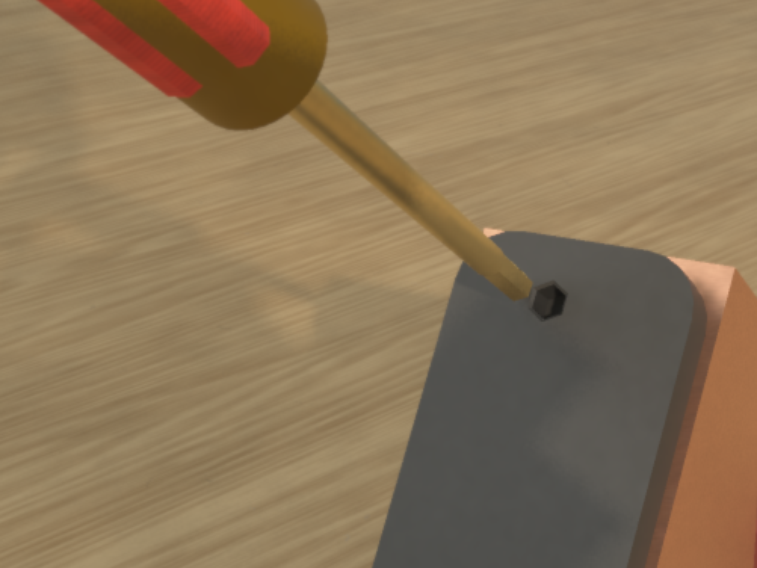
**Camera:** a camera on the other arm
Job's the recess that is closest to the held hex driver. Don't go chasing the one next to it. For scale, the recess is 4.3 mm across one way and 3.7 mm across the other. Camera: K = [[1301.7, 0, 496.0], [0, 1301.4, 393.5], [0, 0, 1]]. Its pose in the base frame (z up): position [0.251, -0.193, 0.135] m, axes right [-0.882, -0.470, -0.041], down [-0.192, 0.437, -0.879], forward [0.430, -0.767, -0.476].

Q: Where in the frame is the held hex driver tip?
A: (518, 287)
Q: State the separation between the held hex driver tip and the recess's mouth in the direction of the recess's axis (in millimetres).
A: 2.9
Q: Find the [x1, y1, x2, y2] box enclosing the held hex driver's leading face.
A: [505, 273, 532, 301]
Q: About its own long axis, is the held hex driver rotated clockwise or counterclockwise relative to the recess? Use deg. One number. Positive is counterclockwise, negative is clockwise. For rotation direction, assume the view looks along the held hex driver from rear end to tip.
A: -3
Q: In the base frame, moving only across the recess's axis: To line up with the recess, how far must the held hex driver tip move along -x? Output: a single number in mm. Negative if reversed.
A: 2.6
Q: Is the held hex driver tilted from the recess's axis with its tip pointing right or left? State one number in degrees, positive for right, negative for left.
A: -3
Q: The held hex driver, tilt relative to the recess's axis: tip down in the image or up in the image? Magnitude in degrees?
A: 1° up
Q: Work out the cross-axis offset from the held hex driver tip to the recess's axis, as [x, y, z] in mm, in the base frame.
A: [-2.6, 0.2, -0.2]
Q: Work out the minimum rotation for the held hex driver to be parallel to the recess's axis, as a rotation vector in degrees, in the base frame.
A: [0, 2, -2]
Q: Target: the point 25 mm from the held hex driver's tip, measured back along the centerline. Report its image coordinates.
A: (434, 213)
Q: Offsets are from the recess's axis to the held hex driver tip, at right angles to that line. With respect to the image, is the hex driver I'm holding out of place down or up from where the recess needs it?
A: up
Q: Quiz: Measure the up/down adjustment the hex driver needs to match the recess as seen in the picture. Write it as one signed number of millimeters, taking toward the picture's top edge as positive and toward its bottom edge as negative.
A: -1.1 mm
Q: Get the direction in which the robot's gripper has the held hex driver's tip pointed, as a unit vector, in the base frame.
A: [0.06, -0.77, -0.63]
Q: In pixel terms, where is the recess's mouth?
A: (547, 300)
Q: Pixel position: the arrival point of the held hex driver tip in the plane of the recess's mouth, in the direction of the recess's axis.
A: (528, 294)
